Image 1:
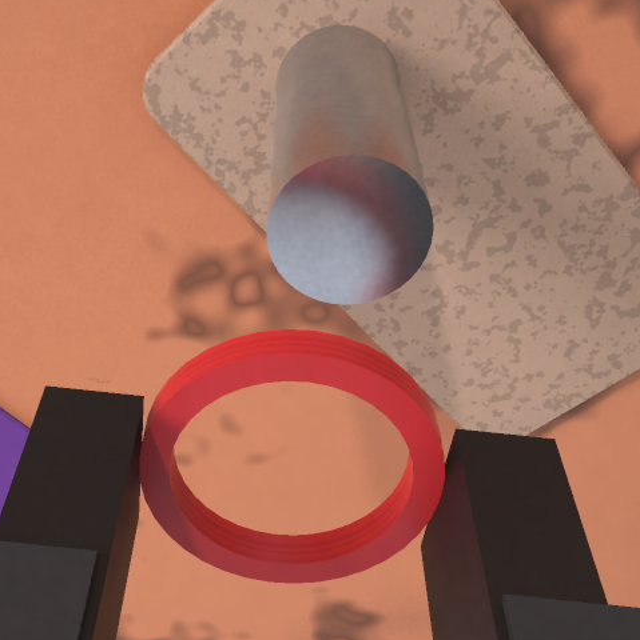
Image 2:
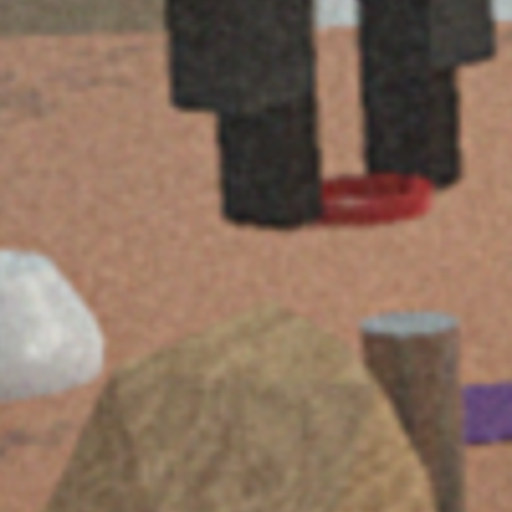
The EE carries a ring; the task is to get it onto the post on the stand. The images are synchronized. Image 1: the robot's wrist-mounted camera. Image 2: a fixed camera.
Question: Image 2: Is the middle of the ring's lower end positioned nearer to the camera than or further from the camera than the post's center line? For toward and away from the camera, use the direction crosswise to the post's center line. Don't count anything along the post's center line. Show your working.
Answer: Image 2: leading end at (348, 212), post at (409, 322)
Image 1: leading end at (290, 451), post at (349, 233)
Let g be the gap along the axis, d the offset away from image 2's camera, and s the offset to the right in image 2
s ≈ -10.1 mm
In image 2 it looks 20.9 mm out along the axis: 0.97 g + 0.22 d = 20.9
In image 1 it looks -8.0 mm across the axis (right is positive): -0.9 d - 0.45 s = -8.0
Solving: g = 18.4 mm, d = 13.9 mm
=> Further
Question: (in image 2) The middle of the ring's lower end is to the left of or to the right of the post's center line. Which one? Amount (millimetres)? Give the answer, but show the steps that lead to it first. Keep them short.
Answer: Leading end at (348, 212), post at (409, 322)
Gap along the axis ≈ 18.2 mm
Pushed straight on, it lands at (353, 308)
Its miss has a component of 54.9 px to the left
Scale that way ≈ 5.42 px/mm
Offset = 54.9 / 5.42 = 10.1 mm
=> Left, 10.1 mm
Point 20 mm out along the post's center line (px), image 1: (357, 332)
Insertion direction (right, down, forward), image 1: [0.07, -0.62, 0.78]
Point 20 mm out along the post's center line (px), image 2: (404, 215)
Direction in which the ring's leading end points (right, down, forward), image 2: [0.05, 0.99, 0.14]
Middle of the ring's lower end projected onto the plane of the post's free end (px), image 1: (291, 354)
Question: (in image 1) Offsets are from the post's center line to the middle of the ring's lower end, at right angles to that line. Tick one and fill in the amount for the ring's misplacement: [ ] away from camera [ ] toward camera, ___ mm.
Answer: Away from camera, 15.8 mm
